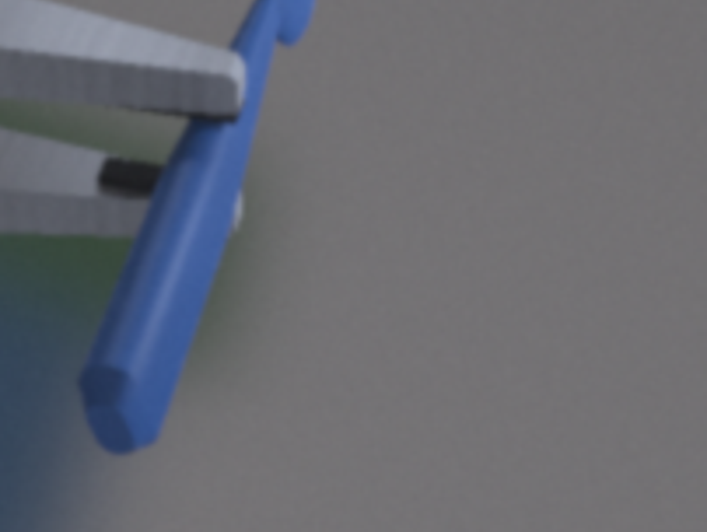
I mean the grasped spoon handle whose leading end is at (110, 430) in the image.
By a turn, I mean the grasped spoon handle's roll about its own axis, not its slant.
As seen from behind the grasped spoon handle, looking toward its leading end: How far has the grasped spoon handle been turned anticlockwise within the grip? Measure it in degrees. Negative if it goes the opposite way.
-17
